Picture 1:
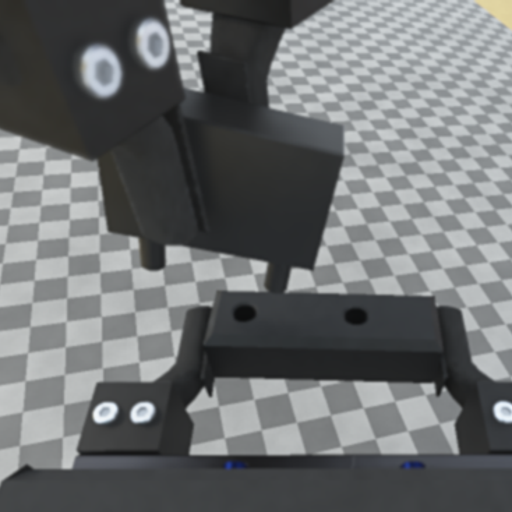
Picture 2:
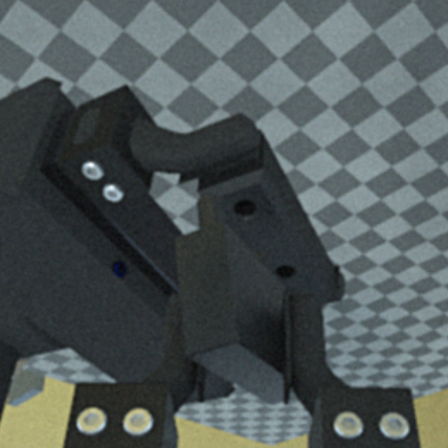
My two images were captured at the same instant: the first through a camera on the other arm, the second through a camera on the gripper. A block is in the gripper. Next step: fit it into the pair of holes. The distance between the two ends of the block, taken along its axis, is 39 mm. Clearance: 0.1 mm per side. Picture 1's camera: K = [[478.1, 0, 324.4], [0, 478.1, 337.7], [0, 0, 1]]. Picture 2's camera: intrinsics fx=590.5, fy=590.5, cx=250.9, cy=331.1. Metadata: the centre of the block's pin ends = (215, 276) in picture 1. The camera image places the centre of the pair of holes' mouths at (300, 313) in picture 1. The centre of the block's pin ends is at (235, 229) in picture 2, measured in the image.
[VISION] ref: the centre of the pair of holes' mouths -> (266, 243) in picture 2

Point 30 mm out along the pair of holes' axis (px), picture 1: (294, 213)
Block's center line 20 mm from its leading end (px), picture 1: (220, 202)
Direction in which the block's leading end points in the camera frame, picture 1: [-0.22, 0.64, 0.73]
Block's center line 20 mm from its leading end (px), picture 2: (246, 302)
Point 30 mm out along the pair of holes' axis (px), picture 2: (267, 332)
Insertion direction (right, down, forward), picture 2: [0.01, -0.83, 0.56]
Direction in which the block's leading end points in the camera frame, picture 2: [-0.13, -0.90, 0.41]
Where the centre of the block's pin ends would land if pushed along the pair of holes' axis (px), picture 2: (237, 195)
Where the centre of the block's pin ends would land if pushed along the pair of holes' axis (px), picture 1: (223, 310)
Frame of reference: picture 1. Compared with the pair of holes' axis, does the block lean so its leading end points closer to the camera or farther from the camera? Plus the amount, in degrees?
0°
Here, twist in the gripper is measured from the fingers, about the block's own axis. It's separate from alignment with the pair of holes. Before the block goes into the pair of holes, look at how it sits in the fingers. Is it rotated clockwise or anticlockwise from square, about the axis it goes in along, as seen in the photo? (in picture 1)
It's rotated anticlockwise from square.
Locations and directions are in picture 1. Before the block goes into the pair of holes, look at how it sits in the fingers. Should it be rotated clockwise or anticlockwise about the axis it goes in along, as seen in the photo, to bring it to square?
It should be rotated clockwise.
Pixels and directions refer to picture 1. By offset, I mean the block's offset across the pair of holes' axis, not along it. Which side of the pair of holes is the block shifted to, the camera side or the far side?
The far side, 4.5 mm.
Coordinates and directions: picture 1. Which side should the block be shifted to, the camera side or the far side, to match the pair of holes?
The camera side, 4.5 mm.
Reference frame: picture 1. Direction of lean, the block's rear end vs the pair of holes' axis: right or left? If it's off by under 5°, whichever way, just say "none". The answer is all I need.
Right
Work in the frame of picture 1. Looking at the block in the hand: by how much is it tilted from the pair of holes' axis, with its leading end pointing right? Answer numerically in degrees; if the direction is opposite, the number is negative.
-13
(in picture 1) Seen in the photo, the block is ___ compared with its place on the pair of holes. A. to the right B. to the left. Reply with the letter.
B
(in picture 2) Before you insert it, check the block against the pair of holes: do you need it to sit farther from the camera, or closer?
Farther
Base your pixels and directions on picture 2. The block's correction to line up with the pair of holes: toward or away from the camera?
Away
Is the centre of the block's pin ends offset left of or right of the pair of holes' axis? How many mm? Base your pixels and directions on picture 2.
7.9 mm left
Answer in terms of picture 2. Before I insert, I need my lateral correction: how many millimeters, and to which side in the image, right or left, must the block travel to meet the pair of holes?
7.9 mm, right
